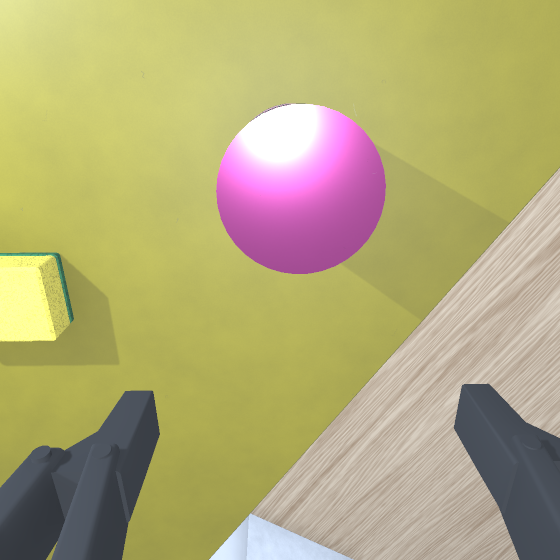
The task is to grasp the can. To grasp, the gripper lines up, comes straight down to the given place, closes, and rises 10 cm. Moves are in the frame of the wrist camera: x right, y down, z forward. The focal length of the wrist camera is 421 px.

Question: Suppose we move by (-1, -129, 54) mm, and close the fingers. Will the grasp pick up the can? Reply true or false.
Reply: false

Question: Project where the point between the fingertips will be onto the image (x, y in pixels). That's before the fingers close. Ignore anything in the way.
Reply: (297, 87)

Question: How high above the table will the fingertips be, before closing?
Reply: 85 mm

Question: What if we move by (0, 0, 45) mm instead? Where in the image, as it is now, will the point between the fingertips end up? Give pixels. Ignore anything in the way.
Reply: (300, 377)

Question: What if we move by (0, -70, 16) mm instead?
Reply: (304, 202)
